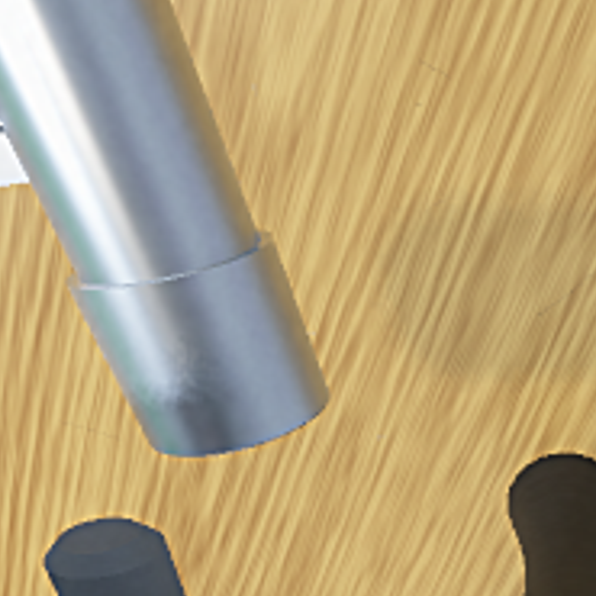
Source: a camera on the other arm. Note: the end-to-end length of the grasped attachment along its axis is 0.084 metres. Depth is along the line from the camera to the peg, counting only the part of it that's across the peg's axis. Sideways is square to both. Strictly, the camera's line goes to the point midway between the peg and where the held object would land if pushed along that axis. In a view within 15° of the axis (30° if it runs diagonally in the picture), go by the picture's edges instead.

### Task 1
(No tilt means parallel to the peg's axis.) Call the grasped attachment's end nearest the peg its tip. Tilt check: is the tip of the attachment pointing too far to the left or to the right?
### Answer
right
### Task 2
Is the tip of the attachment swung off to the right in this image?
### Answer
Yes.
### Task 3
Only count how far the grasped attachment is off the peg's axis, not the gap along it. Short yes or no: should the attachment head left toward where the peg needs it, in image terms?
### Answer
Yes
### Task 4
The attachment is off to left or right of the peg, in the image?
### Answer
Right
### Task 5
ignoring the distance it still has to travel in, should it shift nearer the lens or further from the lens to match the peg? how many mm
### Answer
nearer the lens, 3.7 mm
